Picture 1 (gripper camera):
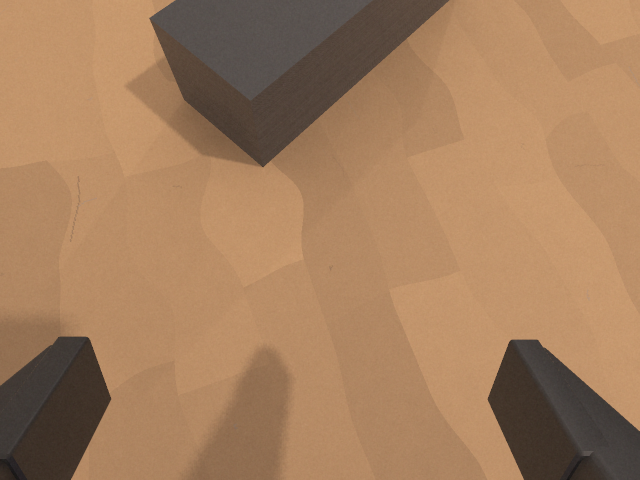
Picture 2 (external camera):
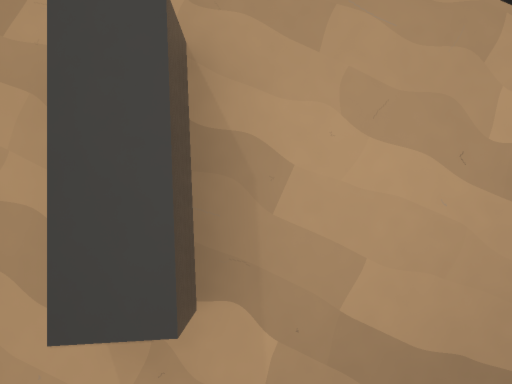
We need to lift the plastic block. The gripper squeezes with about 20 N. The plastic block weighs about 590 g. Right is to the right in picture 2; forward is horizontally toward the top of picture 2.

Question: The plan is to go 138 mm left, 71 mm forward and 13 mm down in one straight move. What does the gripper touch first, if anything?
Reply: Nothing
